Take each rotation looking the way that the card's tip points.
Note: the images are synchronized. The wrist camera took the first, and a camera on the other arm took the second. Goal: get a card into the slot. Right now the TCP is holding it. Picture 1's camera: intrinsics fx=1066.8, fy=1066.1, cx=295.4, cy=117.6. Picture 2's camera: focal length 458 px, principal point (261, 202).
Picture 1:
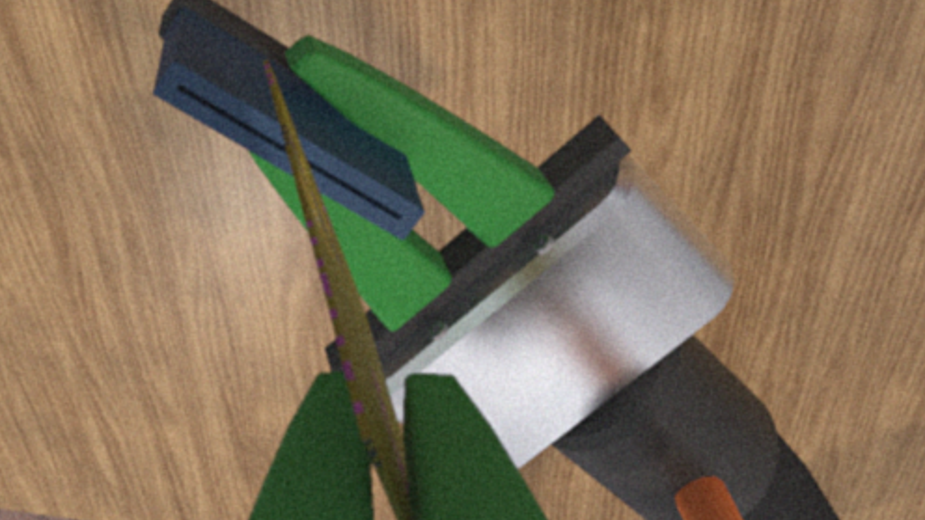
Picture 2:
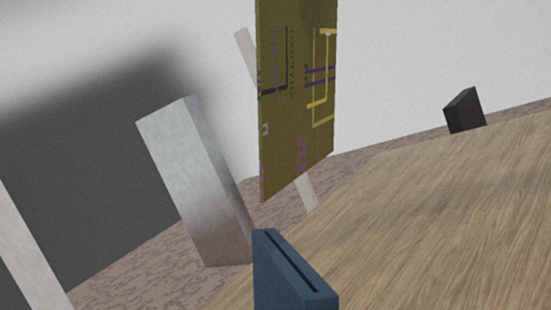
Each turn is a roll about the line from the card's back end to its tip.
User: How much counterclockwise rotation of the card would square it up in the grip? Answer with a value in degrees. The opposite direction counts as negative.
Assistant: -18
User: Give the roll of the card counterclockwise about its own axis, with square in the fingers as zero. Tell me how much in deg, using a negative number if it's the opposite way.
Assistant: 18
